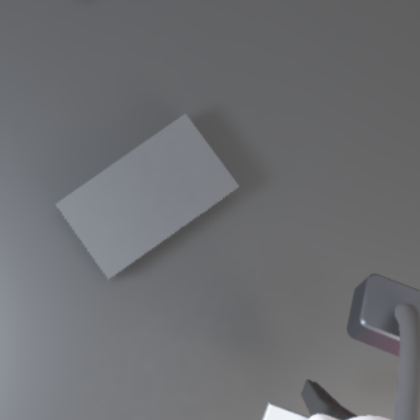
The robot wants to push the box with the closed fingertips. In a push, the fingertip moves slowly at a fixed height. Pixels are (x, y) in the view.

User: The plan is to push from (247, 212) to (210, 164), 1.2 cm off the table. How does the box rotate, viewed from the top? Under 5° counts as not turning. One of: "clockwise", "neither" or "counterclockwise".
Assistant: counterclockwise
